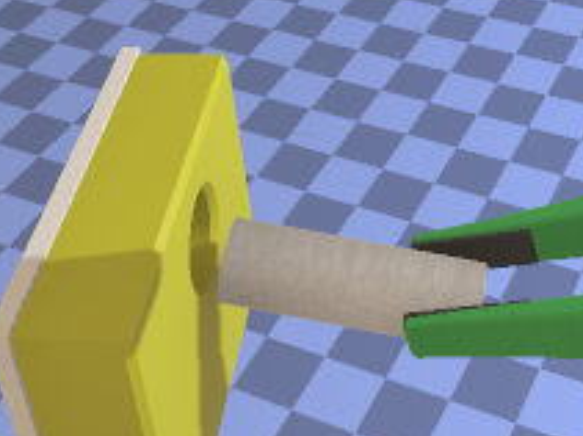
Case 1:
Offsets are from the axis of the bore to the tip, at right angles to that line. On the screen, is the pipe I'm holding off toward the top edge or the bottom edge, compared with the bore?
bottom

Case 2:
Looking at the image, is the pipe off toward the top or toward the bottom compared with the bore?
It's off toward the bottom of the image.

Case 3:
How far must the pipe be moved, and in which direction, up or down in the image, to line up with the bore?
5.0 mm up

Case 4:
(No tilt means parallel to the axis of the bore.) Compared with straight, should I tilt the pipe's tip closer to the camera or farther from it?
Farther from the camera.

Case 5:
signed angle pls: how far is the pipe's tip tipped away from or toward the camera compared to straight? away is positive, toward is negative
-4.2°

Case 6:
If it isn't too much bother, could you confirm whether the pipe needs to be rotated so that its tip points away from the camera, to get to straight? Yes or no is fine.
Yes

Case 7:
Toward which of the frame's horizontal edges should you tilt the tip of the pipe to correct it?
Toward the bottom edge
